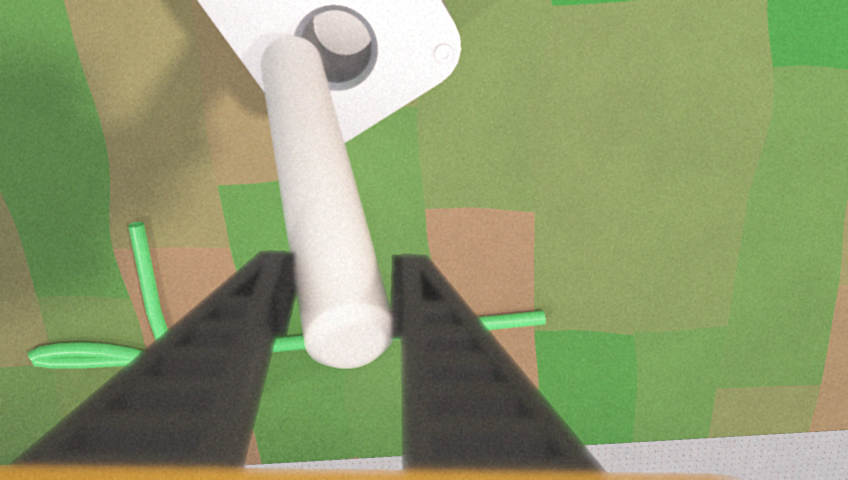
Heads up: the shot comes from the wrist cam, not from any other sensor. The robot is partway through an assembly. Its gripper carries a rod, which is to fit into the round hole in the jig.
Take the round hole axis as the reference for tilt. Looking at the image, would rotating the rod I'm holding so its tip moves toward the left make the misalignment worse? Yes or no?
Yes

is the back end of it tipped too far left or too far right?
right

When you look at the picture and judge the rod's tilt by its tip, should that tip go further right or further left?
The tip should go further right.

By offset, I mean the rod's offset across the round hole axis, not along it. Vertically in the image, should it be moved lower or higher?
Higher

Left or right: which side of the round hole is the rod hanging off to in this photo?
left

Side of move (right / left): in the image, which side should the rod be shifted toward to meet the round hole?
Right

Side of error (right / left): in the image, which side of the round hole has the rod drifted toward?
Left

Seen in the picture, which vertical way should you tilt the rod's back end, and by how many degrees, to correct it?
Up, 17°

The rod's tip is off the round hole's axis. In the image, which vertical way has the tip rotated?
Up

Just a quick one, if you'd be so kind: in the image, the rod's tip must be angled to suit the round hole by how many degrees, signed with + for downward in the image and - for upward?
+17°
